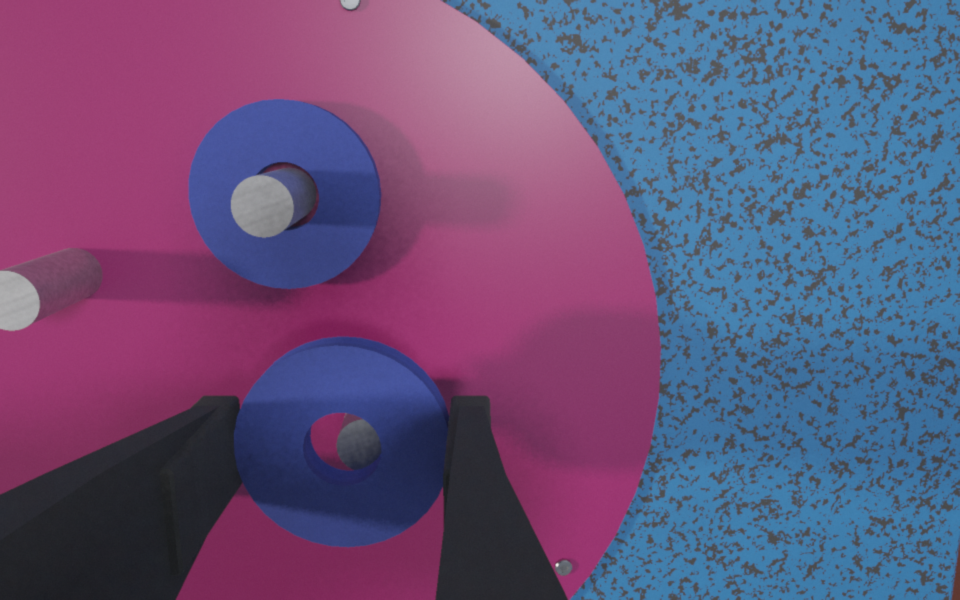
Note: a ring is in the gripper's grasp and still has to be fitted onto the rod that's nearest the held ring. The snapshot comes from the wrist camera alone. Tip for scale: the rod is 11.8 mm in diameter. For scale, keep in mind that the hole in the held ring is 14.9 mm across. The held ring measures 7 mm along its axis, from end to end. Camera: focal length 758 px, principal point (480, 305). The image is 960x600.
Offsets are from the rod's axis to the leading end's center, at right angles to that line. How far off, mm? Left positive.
3.8 mm
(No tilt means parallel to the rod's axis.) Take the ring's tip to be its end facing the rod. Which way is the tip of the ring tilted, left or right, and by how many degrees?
Right, 3 degrees
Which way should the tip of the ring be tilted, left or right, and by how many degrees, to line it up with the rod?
Left, 3 degrees
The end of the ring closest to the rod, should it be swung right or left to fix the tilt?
It should be swung left.
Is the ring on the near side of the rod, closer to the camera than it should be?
Yes
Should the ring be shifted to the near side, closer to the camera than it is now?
No
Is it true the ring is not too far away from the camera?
Yes
